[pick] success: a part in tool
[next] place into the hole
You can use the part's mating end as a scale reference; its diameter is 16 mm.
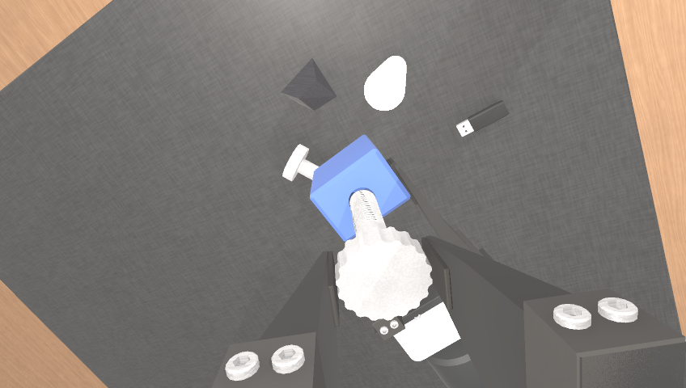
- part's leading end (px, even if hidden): (362, 201)
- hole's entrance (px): (362, 200)
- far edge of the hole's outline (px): (366, 213)
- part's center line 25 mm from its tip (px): (368, 221)
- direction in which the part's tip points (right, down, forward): [-0.06, -0.39, 0.92]
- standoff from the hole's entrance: 1 mm
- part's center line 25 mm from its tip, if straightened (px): (367, 215)
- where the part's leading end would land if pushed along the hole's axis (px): (362, 200)

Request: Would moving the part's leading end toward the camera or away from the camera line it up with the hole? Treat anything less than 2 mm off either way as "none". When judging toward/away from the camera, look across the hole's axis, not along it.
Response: none

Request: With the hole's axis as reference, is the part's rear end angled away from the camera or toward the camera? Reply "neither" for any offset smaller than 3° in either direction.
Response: away

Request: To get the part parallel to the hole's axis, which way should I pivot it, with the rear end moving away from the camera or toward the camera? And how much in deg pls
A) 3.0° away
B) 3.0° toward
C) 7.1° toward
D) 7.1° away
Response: C
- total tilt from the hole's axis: 7.2°
